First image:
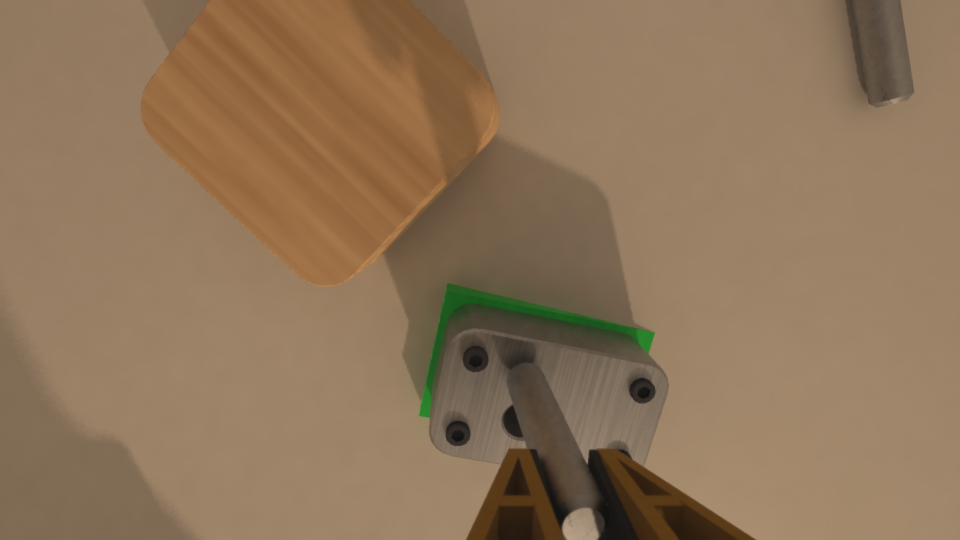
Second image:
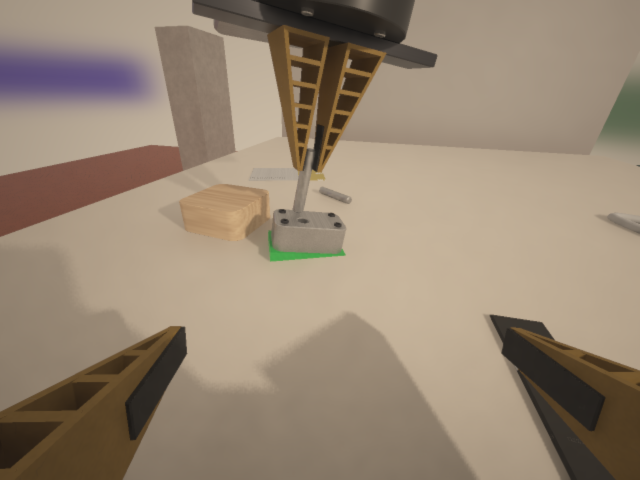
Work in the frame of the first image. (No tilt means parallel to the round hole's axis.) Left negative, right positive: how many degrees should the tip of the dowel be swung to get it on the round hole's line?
2°

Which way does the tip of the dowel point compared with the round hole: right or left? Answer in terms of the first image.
Left

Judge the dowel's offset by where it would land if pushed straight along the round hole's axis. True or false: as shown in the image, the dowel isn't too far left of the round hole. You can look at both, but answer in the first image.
True

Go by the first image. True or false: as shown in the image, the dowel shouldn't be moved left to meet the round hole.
False

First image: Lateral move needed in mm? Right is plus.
-2.4 mm

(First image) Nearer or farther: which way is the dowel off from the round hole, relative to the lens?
Nearer

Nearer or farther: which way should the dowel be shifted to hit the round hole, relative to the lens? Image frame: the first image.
Farther

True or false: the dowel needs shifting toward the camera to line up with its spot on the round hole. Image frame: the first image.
False

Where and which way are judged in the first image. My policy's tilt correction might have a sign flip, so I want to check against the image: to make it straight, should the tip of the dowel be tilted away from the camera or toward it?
The tip should be tilted away from the camera.

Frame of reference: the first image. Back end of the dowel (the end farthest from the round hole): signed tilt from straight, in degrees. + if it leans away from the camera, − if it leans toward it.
2°

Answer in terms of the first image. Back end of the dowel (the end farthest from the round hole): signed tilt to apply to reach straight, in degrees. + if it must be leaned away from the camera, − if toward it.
-2°
